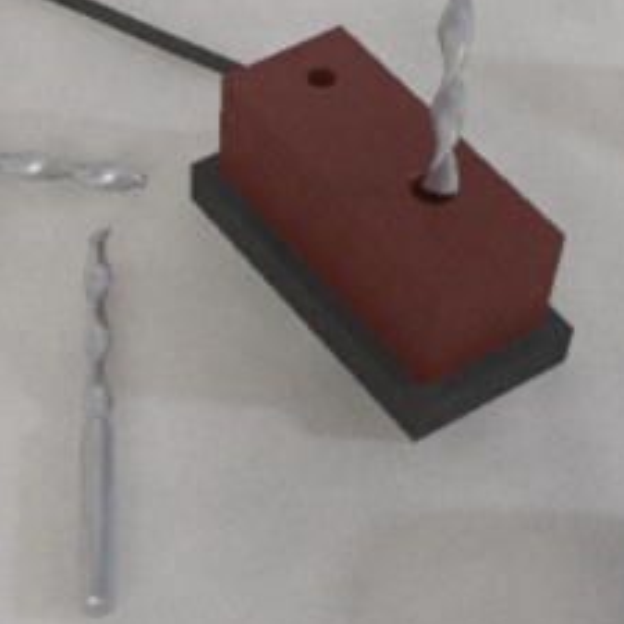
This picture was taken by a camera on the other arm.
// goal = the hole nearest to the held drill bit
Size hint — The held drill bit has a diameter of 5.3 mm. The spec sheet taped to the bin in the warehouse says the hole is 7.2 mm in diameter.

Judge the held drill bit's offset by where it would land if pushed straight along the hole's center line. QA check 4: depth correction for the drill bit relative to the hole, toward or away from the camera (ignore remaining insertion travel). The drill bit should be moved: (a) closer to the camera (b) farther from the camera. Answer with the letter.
b

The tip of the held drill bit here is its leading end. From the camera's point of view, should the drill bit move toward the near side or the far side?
Toward the far side.

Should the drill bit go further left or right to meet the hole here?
left

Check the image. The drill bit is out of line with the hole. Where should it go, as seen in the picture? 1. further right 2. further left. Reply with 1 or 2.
2

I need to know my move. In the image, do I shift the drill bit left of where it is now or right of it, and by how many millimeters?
Left of it, 1.1 mm

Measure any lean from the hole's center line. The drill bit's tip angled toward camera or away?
toward

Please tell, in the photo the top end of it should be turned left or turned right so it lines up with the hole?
right

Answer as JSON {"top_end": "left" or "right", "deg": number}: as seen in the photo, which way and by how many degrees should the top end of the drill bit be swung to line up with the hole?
{"top_end": "right", "deg": 3.4}

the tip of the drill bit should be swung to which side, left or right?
left
